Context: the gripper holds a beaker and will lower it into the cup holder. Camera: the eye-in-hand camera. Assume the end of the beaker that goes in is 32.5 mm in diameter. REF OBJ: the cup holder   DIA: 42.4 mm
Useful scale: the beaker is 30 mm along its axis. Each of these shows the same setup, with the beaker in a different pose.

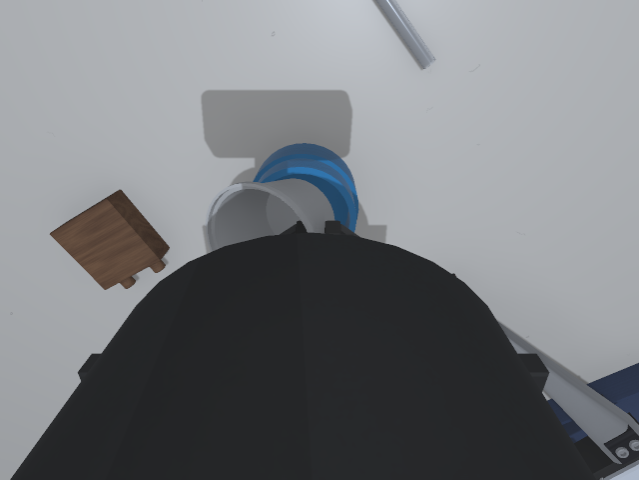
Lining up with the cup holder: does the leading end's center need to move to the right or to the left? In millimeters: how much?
right, 1 mm

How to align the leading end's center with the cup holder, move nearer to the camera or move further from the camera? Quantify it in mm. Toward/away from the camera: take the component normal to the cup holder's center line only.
further, 5 mm

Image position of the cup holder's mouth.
(301, 220)

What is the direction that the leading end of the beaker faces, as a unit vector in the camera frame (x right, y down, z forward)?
[0.42, -0.38, 0.82]

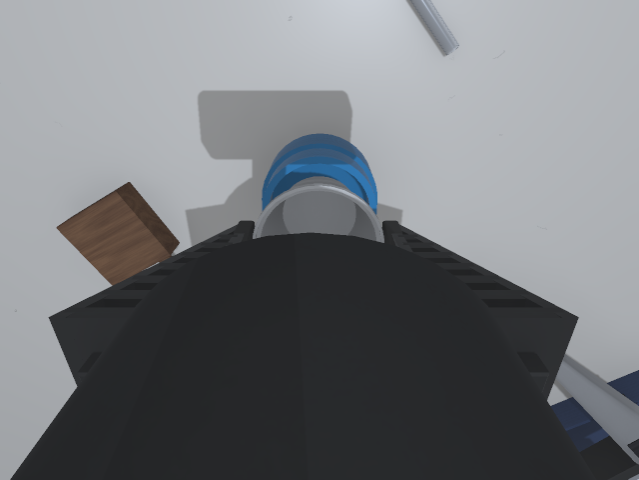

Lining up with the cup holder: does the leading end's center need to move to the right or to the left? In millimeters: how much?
0 mm

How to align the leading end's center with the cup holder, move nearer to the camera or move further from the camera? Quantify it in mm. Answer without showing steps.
0 mm

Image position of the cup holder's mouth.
(319, 213)

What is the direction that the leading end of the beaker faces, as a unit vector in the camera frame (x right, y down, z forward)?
[0.00, -0.44, 0.90]

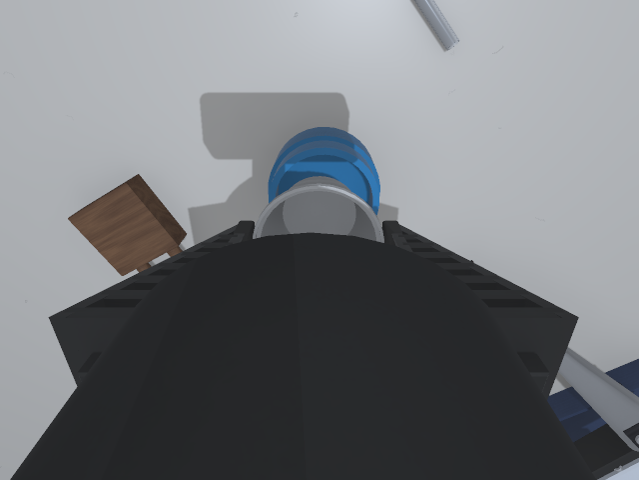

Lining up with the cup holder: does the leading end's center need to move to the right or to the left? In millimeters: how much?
right, 2 mm

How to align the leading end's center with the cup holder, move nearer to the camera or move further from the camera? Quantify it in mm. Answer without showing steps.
nearer, 2 mm

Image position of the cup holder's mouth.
(324, 203)

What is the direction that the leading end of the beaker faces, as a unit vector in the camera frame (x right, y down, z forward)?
[0.00, -0.45, 0.89]
